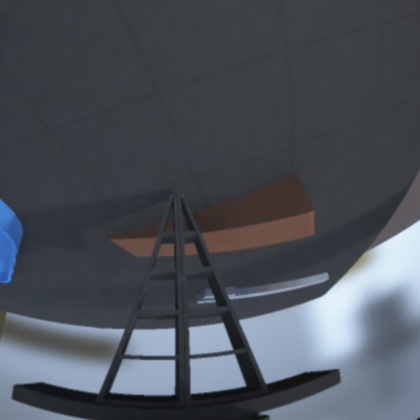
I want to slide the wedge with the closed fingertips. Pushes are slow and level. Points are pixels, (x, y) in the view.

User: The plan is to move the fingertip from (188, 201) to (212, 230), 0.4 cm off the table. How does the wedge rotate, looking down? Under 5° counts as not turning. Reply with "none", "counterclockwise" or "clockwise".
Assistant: counterclockwise
